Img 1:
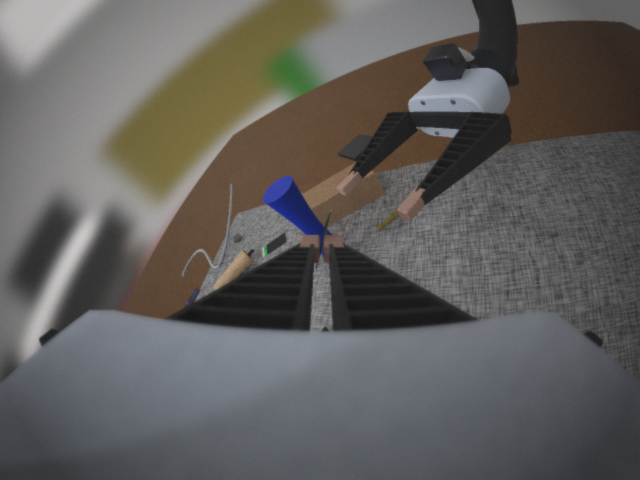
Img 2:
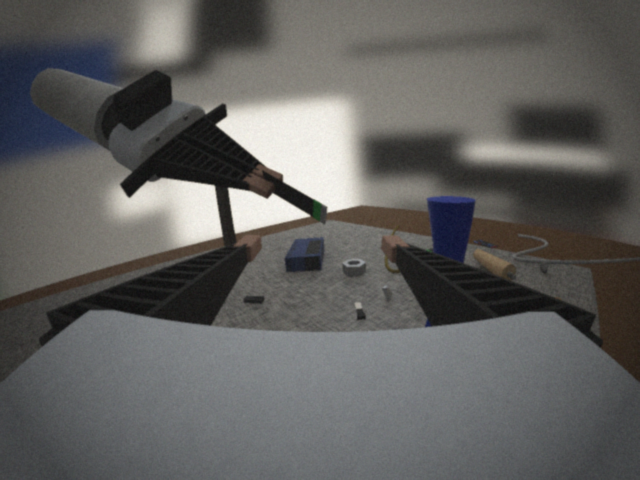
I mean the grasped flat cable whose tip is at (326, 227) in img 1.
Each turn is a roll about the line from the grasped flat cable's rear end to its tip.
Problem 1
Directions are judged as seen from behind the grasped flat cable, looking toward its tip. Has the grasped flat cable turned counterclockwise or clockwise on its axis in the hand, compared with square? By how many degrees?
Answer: 12 degrees clockwise
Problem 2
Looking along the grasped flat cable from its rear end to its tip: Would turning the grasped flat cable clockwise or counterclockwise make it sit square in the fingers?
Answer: Counterclockwise
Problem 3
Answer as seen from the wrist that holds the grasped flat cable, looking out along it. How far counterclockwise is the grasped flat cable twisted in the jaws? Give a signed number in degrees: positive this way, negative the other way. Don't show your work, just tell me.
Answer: -12
